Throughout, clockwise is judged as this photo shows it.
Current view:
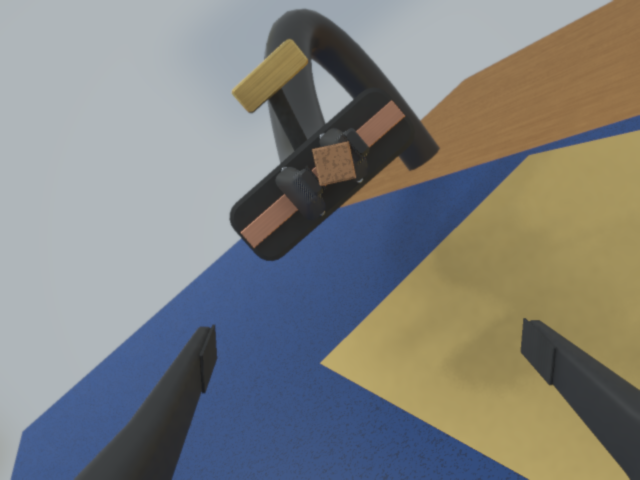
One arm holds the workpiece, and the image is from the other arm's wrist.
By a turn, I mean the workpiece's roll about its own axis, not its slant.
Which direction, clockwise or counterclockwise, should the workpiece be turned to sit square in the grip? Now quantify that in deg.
counterclockwise, 29 deg
